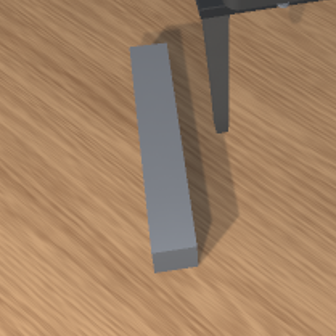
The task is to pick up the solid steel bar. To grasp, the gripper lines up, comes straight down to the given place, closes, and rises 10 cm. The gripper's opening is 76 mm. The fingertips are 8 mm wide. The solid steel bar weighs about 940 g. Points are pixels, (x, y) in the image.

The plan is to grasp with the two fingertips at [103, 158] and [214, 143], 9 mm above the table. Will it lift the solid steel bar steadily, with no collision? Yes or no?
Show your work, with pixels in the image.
Way in: clear.
The fingers overlap it by 17 mm from their tips.
Width at the pads: 27 mm
Once gripped, the pads press on it head-on.
Weight: about 940 g
Center of mass: [161, 148], 1 mm horizontally from the middle of where it's gripped
The pads can hold that.
Answer: Yes
